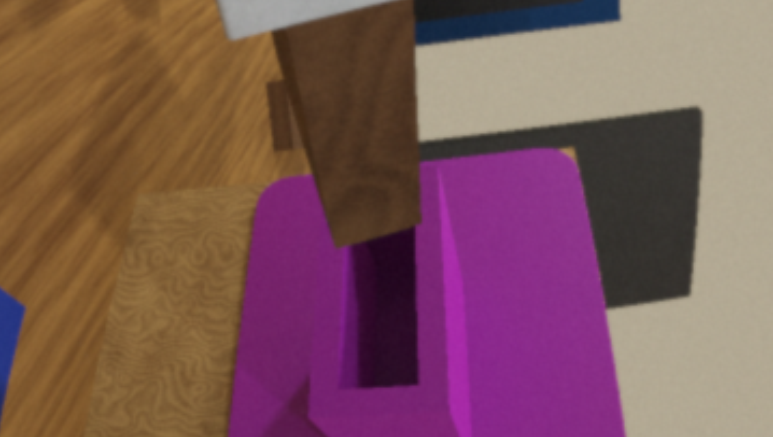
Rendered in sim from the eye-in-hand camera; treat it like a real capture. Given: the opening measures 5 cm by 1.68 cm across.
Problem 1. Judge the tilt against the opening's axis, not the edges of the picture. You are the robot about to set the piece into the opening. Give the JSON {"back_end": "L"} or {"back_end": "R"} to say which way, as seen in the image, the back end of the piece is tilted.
{"back_end": "R"}
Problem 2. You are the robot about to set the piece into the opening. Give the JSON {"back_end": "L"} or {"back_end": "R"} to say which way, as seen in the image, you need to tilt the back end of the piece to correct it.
{"back_end": "L"}
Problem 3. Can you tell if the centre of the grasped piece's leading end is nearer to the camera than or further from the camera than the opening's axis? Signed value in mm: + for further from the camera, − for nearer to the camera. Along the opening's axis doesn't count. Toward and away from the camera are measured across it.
+7.4
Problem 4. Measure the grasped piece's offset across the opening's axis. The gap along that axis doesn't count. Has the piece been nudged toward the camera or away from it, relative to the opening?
Away from it
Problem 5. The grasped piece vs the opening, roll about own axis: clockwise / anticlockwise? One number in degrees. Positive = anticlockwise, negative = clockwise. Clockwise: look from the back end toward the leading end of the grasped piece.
+18
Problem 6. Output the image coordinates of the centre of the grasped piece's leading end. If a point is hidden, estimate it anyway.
(340, 130)
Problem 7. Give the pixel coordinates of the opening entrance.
(378, 281)
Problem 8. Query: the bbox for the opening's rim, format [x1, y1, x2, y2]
[337, 186, 418, 389]
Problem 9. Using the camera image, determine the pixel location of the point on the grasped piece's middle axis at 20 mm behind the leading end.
(326, 47)
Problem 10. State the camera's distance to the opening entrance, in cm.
15.2 cm
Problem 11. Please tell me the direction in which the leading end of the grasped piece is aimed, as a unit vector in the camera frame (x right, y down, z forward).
[0.05, 0.68, 0.73]
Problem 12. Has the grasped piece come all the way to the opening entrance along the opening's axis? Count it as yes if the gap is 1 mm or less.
No
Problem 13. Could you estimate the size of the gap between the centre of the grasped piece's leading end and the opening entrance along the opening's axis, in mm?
42.4 mm
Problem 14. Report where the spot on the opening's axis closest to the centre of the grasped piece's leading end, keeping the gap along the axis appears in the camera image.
(330, 167)
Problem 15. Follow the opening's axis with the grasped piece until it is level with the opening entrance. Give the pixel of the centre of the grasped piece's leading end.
(384, 249)
